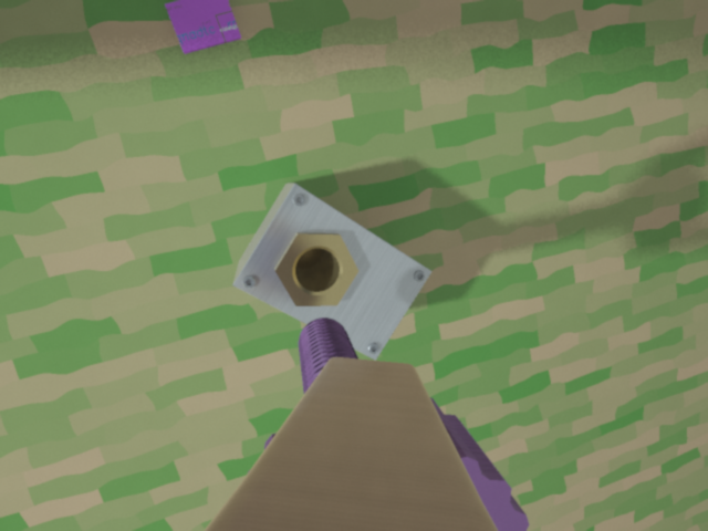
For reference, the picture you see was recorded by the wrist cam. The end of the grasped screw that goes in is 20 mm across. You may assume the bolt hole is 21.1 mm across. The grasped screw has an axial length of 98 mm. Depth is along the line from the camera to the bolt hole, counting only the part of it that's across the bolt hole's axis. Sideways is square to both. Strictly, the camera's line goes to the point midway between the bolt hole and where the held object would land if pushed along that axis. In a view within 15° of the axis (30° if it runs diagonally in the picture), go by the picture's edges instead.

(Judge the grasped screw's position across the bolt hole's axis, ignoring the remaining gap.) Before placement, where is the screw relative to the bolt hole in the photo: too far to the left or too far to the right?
It's too far to the left.
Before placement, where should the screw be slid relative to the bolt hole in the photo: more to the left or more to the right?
It should be slid more to the right.
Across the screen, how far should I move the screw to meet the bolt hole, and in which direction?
11.5 mm to the right
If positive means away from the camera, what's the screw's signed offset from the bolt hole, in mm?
+17.4 mm
